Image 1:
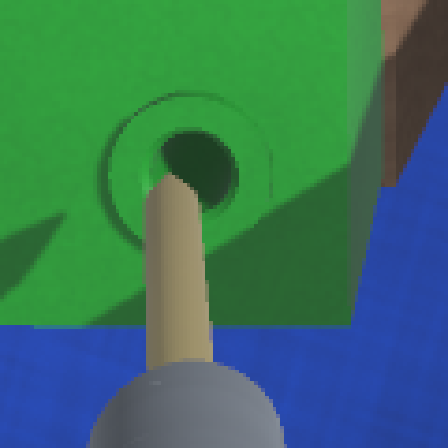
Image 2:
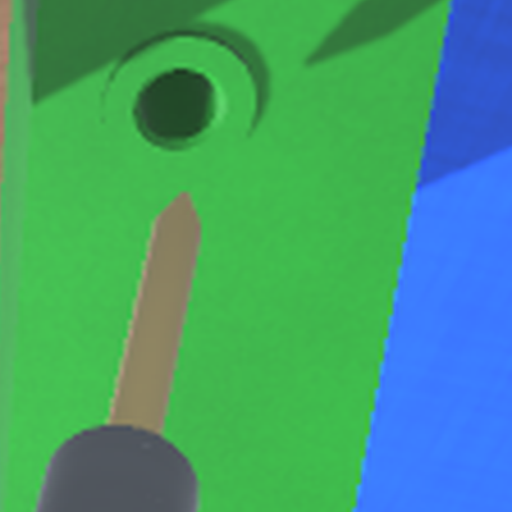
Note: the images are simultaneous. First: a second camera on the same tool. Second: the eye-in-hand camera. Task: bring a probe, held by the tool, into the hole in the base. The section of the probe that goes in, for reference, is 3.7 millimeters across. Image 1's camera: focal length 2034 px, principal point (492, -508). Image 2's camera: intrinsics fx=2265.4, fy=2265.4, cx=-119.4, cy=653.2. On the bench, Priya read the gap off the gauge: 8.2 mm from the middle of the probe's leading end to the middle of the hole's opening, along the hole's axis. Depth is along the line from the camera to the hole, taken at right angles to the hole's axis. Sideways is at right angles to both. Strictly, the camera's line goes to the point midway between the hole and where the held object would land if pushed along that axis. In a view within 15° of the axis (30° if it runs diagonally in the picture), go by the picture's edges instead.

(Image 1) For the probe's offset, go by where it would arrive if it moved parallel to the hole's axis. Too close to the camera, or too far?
Too close.
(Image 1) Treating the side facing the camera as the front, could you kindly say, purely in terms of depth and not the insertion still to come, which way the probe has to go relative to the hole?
Toward the back
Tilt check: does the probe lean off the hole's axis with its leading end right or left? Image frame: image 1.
left
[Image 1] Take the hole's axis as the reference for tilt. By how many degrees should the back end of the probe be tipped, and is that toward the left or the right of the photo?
10°, toward the left.
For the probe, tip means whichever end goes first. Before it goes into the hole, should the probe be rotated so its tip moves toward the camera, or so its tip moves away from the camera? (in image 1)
It should be rotated so its tip moves toward the camera.
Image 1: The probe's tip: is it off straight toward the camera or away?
Away, by 6°.
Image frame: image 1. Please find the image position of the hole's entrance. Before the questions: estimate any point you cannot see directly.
(189, 176)
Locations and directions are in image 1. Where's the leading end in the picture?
(169, 177)
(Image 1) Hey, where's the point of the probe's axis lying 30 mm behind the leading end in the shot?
(180, 373)
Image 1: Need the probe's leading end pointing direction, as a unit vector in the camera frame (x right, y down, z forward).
[-0.18, -0.03, 0.98]
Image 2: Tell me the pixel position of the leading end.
(185, 194)
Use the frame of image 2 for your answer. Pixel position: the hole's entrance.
(179, 108)
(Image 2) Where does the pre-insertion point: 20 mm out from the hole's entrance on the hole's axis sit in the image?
(207, 234)
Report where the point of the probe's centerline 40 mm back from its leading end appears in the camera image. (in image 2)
(120, 495)
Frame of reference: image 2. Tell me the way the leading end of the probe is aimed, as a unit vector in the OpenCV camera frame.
[0.21, -0.64, 0.74]
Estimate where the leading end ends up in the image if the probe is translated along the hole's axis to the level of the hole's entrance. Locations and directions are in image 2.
(174, 144)
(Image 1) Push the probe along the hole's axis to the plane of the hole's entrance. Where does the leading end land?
(189, 134)
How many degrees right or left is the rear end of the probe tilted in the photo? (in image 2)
12° left.
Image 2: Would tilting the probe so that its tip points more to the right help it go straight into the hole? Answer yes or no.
no
